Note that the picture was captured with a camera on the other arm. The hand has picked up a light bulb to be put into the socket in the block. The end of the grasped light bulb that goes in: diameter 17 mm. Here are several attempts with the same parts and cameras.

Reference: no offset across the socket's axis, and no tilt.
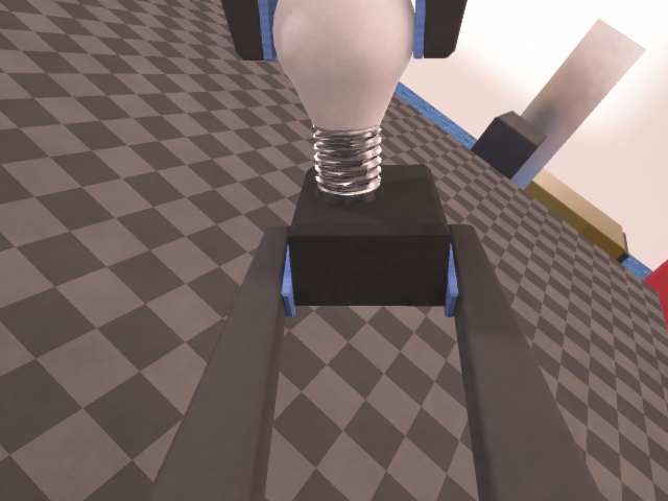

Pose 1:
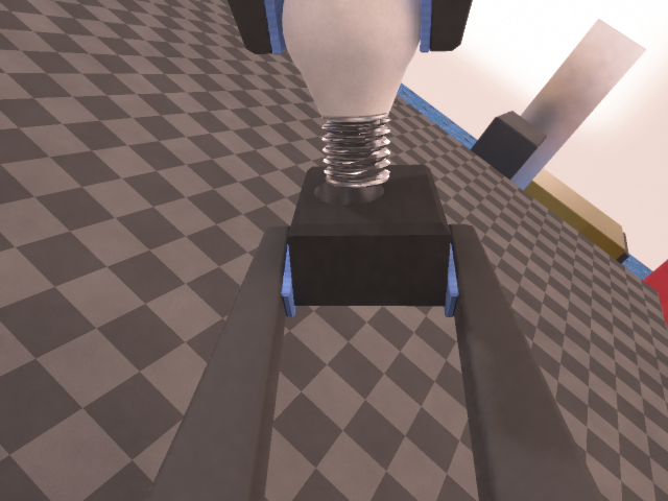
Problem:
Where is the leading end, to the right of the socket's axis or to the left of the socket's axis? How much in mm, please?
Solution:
2.2 mm right
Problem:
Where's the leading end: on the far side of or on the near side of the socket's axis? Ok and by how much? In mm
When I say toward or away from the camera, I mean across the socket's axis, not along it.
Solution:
1.1 mm to the near side
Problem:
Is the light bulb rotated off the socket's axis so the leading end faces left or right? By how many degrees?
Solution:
0.7 degrees right
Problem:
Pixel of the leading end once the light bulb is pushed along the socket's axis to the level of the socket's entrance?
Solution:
[357, 192]
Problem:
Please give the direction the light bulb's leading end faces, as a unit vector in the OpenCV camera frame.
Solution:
[0.05, 0.92, 0.38]

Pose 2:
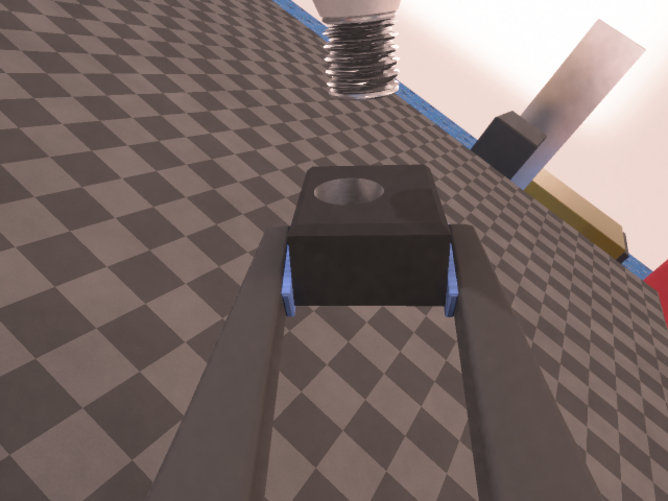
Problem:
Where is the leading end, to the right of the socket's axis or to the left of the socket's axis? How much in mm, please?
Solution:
4.1 mm right
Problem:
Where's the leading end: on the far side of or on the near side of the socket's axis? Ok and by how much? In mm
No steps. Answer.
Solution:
1.8 mm to the near side
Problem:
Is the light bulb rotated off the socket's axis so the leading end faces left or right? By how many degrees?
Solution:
2.8 degrees right
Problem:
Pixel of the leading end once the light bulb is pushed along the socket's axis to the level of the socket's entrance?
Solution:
[364, 193]
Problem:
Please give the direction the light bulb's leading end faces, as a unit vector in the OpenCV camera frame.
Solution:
[0.09, 0.87, 0.48]

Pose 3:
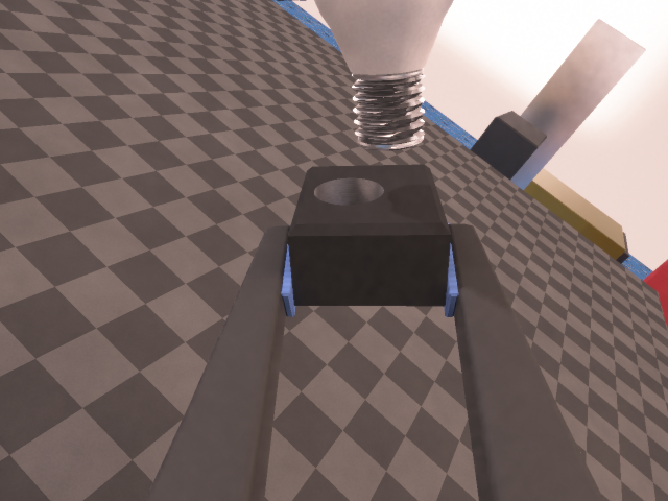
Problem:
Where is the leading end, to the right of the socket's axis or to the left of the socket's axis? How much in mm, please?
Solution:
10.4 mm right
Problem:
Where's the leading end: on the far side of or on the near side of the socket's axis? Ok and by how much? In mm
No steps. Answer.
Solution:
1.6 mm to the near side
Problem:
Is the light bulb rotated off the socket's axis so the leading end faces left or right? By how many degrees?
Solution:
2.5 degrees right
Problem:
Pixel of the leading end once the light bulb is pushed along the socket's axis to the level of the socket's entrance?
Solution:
[388, 192]
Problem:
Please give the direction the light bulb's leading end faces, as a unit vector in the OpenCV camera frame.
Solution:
[0.08, 0.88, 0.47]

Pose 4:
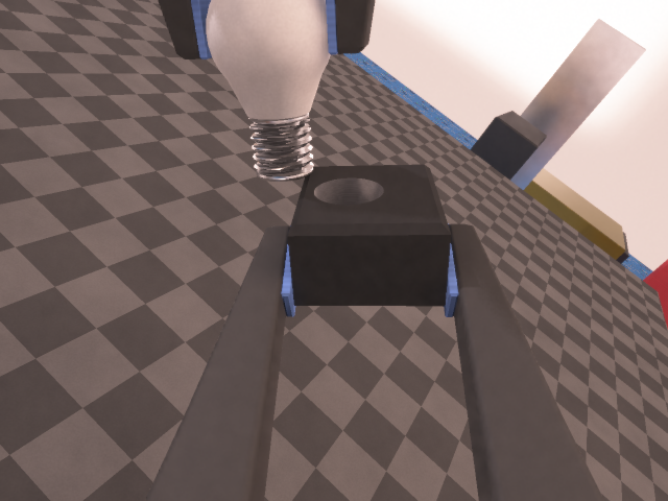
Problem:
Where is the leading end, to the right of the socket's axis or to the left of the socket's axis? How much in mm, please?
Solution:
17.1 mm left
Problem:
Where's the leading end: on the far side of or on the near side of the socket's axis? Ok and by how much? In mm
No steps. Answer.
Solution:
15.0 mm to the far side
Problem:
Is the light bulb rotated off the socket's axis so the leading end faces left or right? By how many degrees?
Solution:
0.6 degrees right
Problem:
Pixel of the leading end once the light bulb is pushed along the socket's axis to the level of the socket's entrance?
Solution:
[285, 174]
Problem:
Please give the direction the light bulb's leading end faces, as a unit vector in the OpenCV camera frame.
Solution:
[0.05, 0.89, 0.45]

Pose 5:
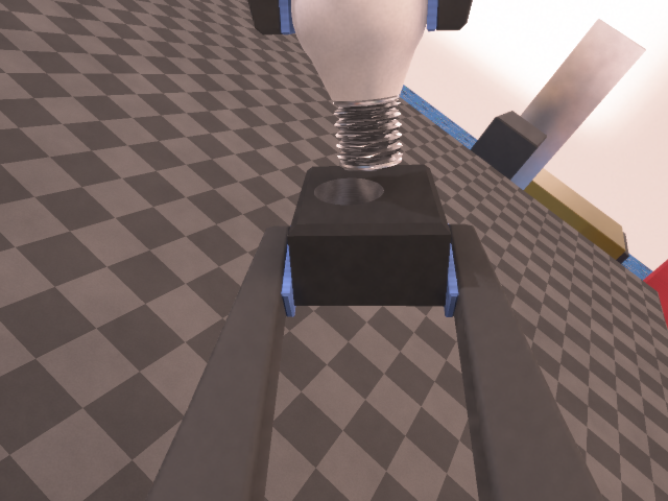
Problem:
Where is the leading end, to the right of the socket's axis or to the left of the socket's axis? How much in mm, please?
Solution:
5.8 mm right
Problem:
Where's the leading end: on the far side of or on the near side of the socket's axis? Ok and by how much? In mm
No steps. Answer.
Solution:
3.4 mm to the far side
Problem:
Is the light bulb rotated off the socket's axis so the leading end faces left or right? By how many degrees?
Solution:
3.5 degrees right
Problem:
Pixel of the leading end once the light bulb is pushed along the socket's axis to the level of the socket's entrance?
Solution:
[370, 185]
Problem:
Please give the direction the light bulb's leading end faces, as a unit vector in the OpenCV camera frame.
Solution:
[0.10, 0.92, 0.39]

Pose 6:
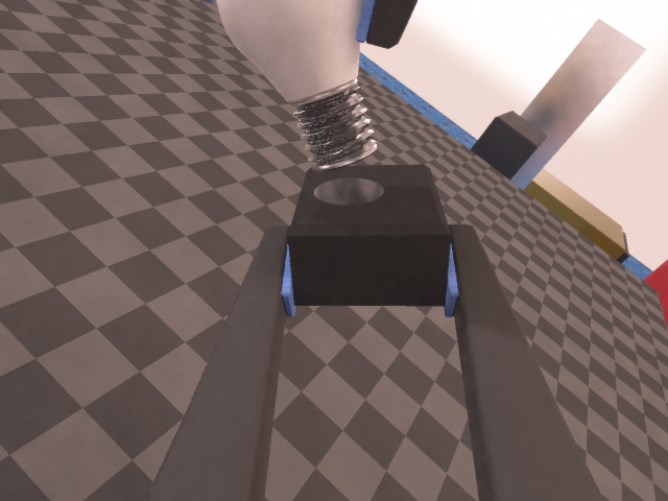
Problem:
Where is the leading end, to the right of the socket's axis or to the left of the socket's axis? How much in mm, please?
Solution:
0.8 mm left
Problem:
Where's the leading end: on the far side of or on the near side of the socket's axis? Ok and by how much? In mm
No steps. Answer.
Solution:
6.1 mm to the near side
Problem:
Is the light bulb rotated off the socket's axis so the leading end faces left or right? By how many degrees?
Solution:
16.1 degrees right
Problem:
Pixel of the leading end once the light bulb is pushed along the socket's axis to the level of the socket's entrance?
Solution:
[346, 200]
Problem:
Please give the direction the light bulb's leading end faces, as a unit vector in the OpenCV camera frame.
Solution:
[0.31, 0.87, 0.37]
